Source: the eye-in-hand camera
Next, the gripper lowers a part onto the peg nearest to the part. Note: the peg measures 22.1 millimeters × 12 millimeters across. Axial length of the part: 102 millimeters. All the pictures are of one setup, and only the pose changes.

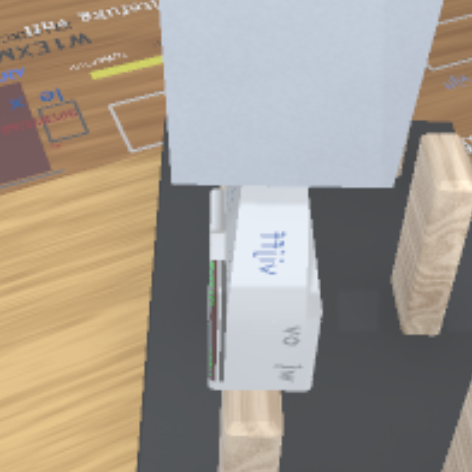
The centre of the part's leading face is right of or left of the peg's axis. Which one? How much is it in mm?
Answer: 0 mm
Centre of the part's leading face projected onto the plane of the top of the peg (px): (252, 379)

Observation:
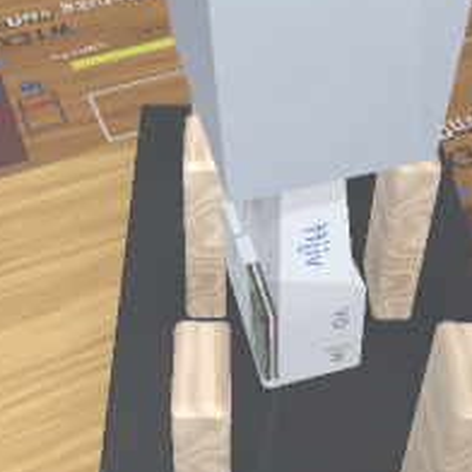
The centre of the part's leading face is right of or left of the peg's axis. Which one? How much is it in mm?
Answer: Right, 17 mm
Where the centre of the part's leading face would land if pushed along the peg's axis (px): (285, 357)

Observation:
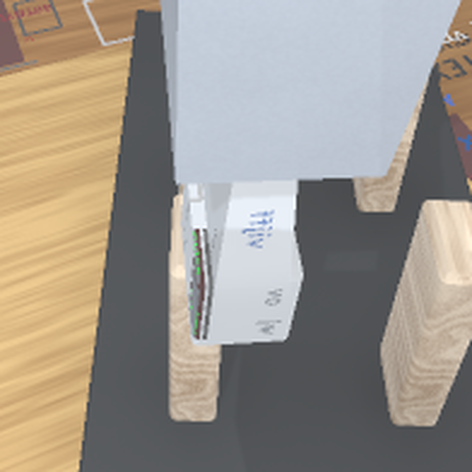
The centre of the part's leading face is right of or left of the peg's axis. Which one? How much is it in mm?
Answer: Right, 7 mm
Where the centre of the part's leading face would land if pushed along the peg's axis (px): (231, 279)

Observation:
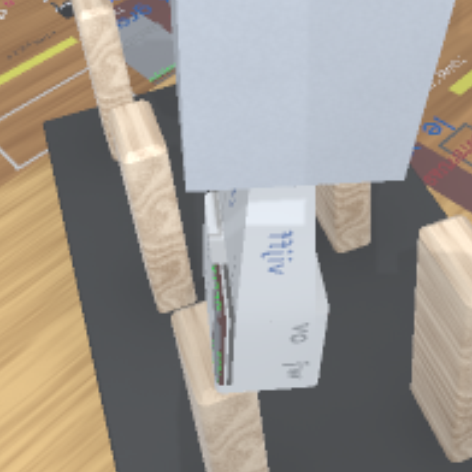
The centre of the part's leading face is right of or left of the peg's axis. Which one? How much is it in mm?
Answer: Right, 10 mm
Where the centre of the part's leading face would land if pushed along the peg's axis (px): (258, 334)

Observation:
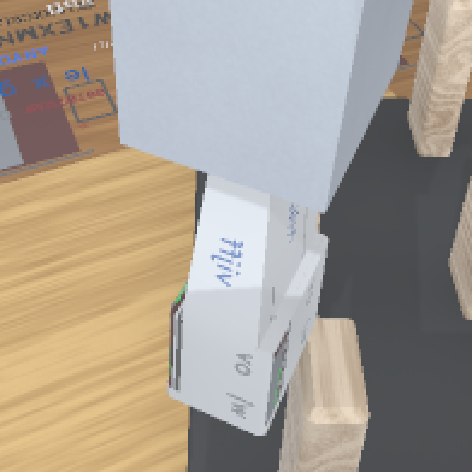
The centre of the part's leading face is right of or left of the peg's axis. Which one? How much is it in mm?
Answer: Left, 16 mm
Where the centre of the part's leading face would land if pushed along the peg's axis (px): (245, 359)

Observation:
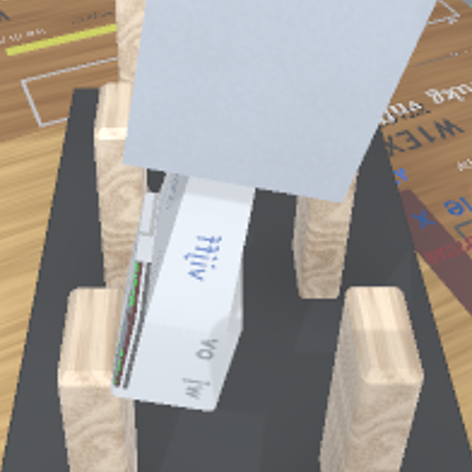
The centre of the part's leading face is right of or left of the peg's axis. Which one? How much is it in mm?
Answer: Right, 14 mm
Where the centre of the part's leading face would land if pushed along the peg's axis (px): (168, 342)

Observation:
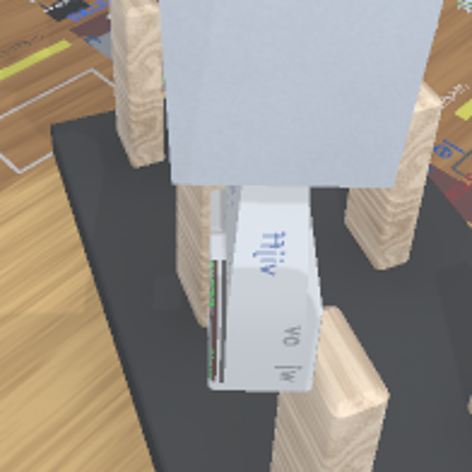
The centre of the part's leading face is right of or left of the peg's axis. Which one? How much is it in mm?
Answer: Left, 16 mm
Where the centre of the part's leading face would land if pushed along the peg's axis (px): (257, 322)

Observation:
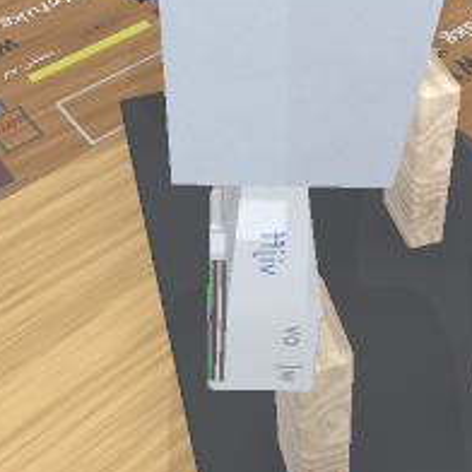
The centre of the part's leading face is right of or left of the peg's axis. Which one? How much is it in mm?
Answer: Left, 11 mm
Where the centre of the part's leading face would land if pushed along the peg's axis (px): (258, 346)
